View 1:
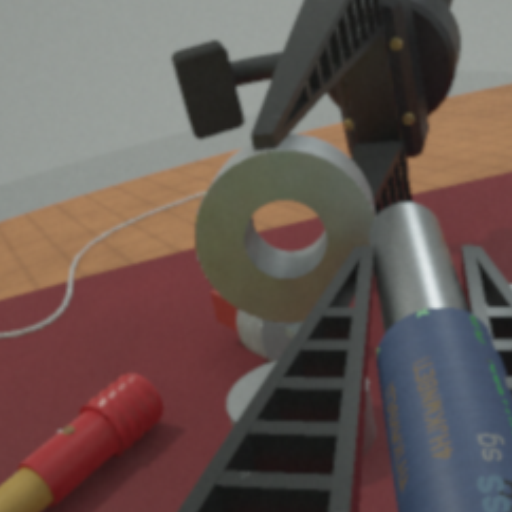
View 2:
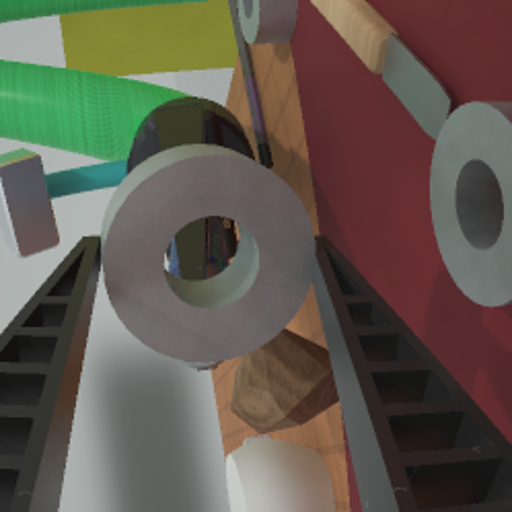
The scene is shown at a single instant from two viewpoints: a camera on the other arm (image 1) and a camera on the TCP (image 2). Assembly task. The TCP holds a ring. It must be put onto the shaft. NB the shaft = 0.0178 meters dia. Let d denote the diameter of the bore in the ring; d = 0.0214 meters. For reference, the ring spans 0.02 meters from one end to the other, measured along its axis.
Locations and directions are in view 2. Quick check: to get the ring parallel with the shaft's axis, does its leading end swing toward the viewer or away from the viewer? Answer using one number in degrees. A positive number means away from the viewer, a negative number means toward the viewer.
0
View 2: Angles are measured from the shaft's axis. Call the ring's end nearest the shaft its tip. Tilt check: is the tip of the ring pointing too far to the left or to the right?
left
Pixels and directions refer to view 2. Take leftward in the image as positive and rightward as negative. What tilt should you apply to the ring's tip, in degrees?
-9°
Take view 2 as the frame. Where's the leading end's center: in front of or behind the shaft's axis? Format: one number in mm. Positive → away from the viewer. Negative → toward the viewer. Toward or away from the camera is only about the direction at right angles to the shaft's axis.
-30
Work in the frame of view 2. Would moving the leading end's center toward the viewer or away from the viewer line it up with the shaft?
Away
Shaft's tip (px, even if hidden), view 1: (403, 231)
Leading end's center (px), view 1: (285, 240)
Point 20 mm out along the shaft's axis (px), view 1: (395, 197)
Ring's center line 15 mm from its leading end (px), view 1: (289, 222)
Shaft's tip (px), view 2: (201, 343)
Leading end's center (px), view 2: (197, 240)
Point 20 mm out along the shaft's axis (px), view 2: (202, 376)
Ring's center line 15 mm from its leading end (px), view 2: (208, 257)
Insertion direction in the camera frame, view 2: [-0.01, -0.27, 0.96]
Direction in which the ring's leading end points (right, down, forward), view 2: [-0.17, -0.27, 0.95]
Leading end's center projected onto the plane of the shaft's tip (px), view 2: (197, 235)
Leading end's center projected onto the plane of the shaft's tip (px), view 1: (284, 250)
